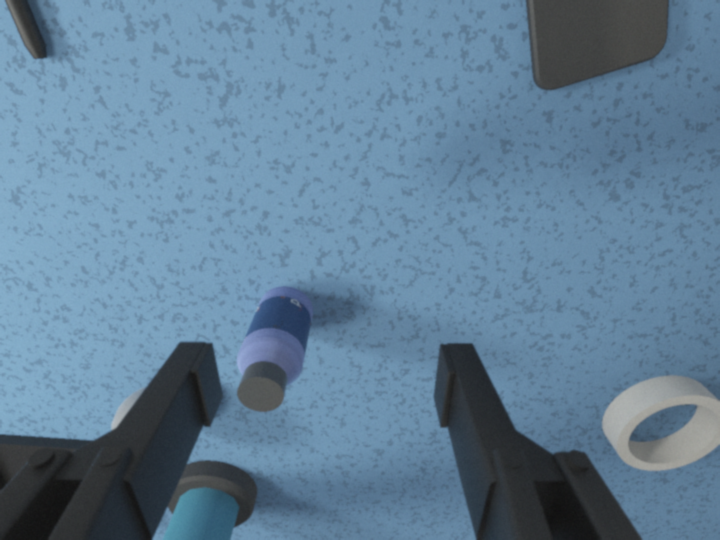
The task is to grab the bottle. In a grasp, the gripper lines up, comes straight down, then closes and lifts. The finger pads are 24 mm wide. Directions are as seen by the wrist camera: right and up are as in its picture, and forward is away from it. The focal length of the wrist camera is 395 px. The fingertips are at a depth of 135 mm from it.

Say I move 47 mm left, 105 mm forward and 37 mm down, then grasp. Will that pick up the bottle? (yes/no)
yes

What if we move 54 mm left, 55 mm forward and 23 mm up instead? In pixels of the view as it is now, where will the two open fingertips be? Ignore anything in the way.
(147, 292) and (301, 293)

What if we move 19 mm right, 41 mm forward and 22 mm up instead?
(293, 296) and (460, 297)

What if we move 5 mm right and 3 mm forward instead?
(236, 367) and (448, 368)

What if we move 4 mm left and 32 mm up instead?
(207, 275) and (425, 276)

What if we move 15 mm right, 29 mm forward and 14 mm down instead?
(279, 386) and (458, 387)

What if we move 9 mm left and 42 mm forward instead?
(231, 345) and (397, 346)

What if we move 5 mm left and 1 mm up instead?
(202, 367) and (420, 368)

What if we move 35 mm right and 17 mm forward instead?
(326, 358) and (519, 359)
